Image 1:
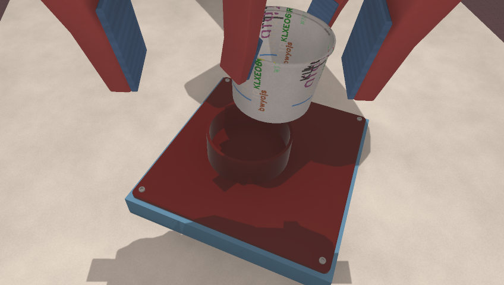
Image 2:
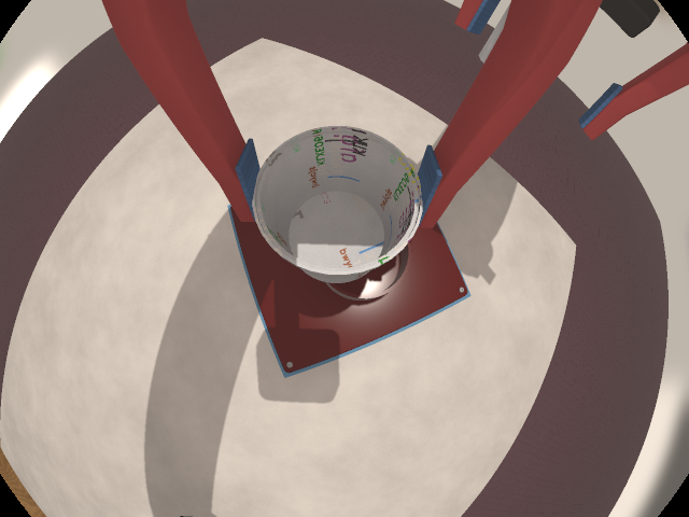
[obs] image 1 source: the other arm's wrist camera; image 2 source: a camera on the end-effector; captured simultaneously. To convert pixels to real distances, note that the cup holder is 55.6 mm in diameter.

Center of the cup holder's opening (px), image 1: (249, 130)
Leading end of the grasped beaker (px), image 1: (271, 95)
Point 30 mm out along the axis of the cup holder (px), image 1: (252, 96)
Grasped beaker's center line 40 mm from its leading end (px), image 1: (280, 41)
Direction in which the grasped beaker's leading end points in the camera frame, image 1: [-0.08, 0.66, 0.75]
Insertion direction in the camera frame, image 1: [-0.06, 0.68, 0.73]
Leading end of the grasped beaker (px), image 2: (336, 233)
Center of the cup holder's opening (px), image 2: (364, 249)
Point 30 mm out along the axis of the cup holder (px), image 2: (370, 233)
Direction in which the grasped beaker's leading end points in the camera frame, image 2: [-0.04, 0.25, 0.97]
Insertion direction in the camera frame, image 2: [-0.03, 0.22, 0.98]
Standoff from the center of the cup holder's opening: 23 mm
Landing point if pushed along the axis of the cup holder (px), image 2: (336, 245)
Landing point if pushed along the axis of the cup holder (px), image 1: (268, 120)
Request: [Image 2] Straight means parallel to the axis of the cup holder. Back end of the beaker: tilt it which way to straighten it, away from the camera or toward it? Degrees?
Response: Toward the camera, 2°
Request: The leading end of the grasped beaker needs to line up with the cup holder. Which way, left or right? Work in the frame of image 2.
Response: Right
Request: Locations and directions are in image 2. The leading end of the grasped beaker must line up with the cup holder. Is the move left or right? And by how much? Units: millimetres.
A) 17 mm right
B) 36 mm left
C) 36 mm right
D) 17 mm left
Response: A
